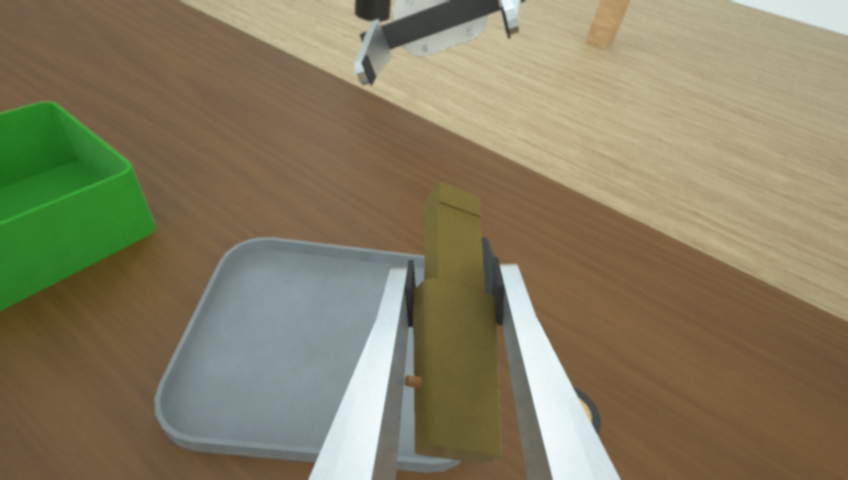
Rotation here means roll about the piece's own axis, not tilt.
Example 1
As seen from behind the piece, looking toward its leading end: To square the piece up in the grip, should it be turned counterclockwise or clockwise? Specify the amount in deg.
counterclockwise, 31°

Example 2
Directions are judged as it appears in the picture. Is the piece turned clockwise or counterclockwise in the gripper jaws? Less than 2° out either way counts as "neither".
clockwise

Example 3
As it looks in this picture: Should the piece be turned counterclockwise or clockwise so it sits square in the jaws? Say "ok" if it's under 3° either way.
counterclockwise
